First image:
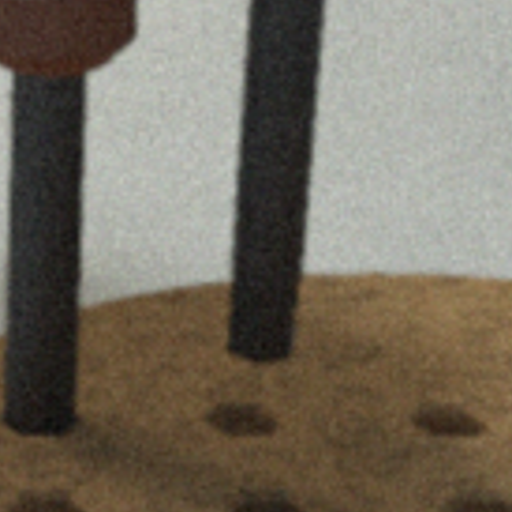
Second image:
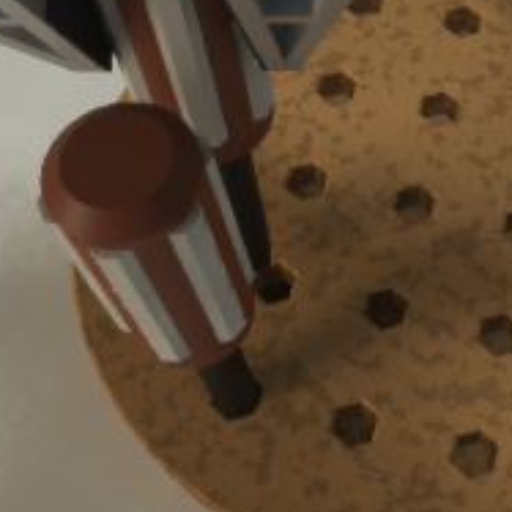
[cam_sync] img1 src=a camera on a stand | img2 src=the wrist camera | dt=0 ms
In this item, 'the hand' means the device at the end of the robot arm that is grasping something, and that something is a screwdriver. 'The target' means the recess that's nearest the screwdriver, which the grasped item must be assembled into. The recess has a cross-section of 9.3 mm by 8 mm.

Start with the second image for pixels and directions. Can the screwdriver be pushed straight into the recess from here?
No. Turn the screwdriver 14 deg clockwise, as seen from its top. Move the screwdriver 3 mm right and 4 mm closer to the camera. Then push it straight in.
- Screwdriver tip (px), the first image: x=260, y=352
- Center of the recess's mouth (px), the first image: x=245, y=419
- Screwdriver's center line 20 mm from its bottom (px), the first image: x=272, y=195
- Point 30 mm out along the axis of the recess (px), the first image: x=261, y=180
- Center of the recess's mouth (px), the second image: x=273, y=281
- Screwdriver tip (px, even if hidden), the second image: x=252, y=256
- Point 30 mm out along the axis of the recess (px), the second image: x=254, y=220
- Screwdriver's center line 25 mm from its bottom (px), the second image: x=237, y=202
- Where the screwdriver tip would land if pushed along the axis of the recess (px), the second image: x=256, y=269
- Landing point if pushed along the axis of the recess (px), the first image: x=257, y=404
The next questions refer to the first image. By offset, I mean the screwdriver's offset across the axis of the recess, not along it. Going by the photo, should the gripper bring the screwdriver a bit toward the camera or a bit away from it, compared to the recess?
A bit toward the camera, 5 mm.
